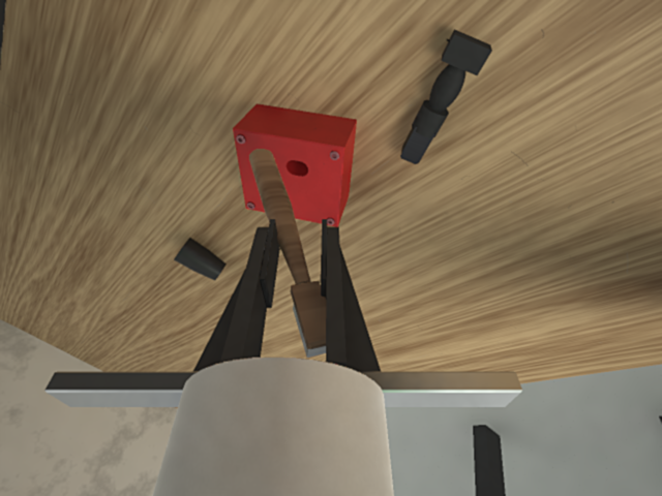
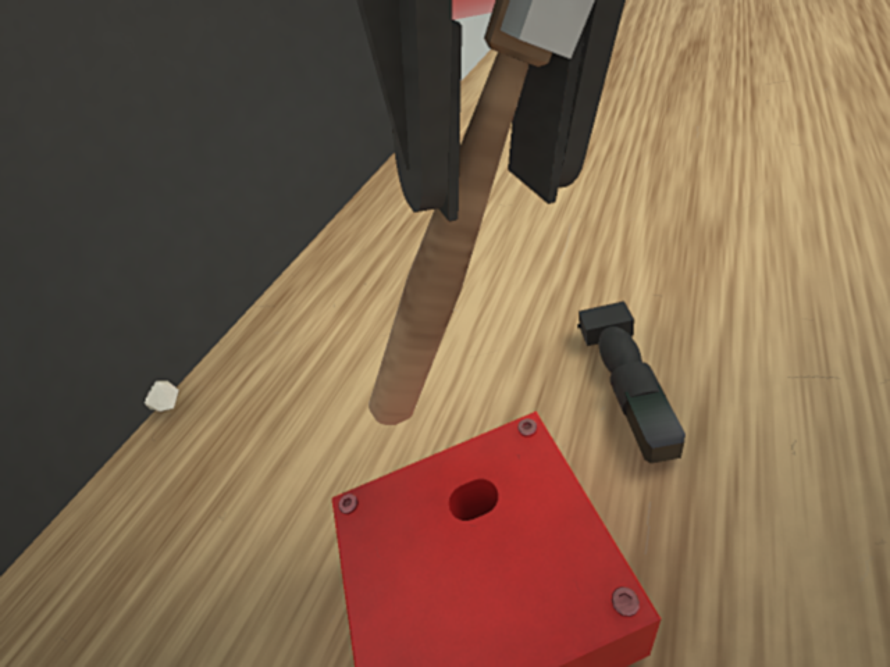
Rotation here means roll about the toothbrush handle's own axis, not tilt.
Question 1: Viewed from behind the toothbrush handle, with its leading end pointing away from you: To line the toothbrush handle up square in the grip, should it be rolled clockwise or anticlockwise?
Anticlockwise
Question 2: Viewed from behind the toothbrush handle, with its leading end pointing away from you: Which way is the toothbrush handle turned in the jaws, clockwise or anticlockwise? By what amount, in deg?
8.1 degrees clockwise
